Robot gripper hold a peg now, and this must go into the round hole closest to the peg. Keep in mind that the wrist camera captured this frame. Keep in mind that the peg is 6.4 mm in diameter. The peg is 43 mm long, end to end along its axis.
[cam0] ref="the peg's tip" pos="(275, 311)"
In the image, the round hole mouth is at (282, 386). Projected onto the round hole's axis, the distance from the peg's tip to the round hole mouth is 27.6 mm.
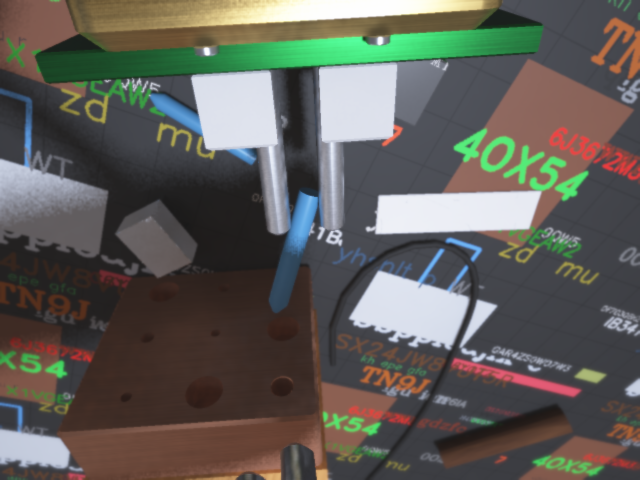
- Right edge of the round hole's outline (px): (292, 384)
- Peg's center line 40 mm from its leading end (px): (307, 201)
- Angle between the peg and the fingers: 20.5 deg
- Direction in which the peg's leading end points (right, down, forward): [-0.27, 0.86, 0.42]
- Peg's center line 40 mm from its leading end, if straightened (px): (261, 207)
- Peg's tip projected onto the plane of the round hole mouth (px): (283, 365)
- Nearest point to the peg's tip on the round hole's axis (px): (273, 331)
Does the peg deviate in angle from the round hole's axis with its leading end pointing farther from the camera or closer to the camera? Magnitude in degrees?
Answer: Closer, 5.8 deg
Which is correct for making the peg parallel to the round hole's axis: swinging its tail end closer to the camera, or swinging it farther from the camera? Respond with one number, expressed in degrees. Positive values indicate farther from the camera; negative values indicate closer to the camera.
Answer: -5.8
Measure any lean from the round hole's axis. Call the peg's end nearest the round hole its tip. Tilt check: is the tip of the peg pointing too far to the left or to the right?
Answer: left
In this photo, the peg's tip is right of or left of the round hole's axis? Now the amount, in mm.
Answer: Right, 1.5 mm
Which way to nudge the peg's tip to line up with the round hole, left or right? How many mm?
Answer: Left, 1.5 mm
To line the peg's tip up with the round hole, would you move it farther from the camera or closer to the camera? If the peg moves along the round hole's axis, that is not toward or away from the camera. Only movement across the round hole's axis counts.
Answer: Closer
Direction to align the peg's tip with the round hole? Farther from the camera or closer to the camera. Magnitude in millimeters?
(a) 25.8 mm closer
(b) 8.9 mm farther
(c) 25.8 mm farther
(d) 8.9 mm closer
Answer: d
